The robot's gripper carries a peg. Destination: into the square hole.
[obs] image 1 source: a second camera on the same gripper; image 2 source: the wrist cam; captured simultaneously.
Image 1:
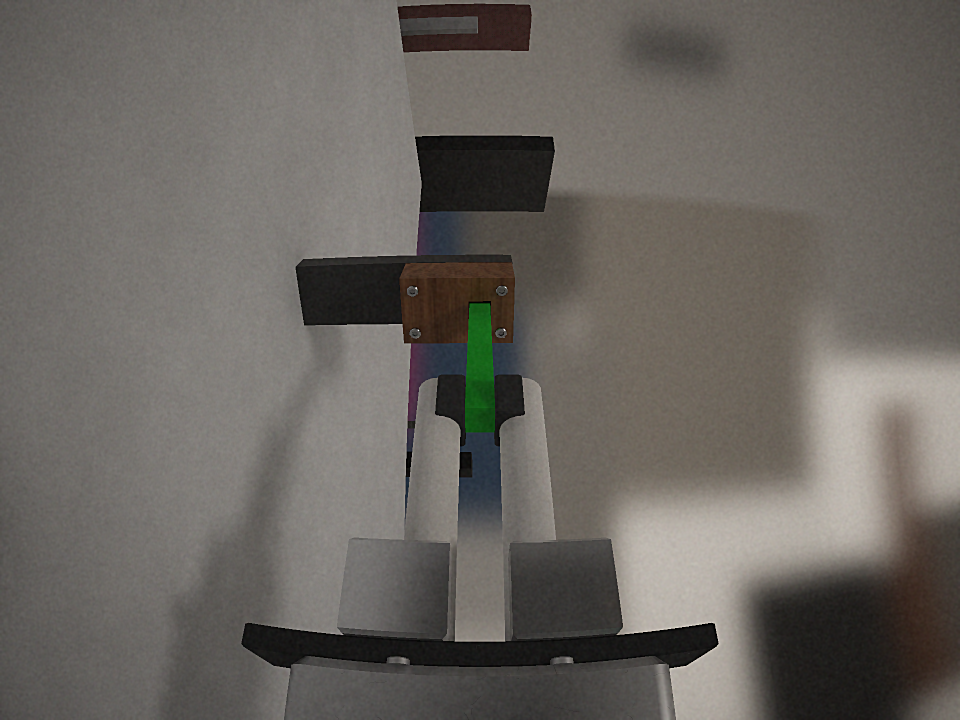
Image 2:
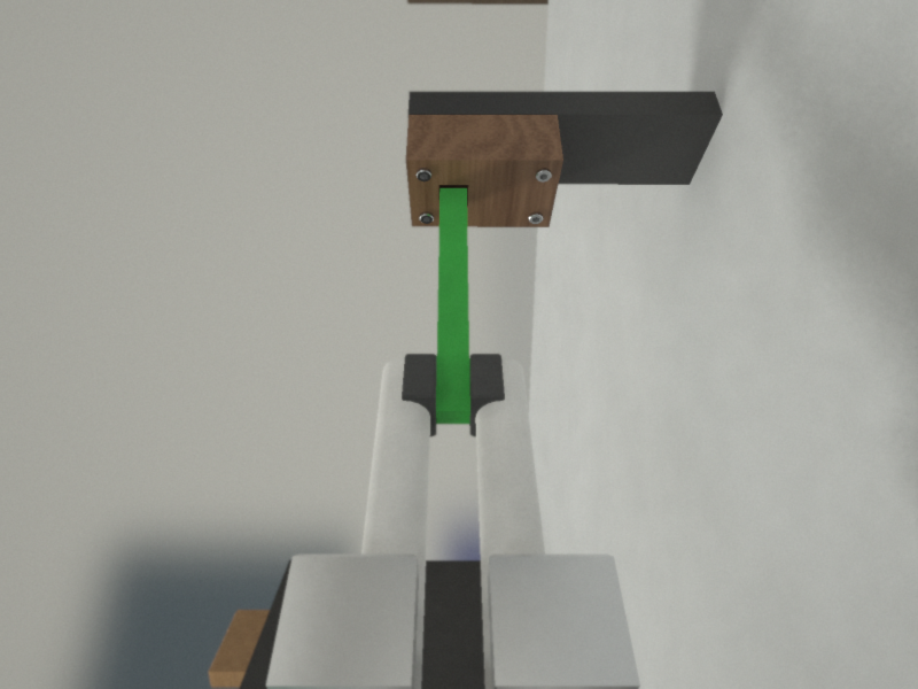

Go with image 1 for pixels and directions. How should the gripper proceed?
It's lined up and straight, so guide it straight in.
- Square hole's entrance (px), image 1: [479, 311]
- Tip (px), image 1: [479, 312]
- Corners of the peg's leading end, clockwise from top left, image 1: [469, 303], [490, 303], [489, 322], [469, 322]
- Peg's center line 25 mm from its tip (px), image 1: [479, 338]
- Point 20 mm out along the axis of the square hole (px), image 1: [479, 331]
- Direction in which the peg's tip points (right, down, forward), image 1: [0.00, -0.49, 0.87]
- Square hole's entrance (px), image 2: [453, 195]
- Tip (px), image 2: [453, 197]
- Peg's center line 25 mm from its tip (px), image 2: [453, 257]
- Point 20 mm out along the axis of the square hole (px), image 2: [453, 242]
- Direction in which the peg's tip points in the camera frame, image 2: [0.00, -0.86, 0.51]
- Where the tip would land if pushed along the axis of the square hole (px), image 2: [453, 195]
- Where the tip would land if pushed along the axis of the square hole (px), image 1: [479, 311]

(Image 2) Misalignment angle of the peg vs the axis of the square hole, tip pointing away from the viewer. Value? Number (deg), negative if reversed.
0
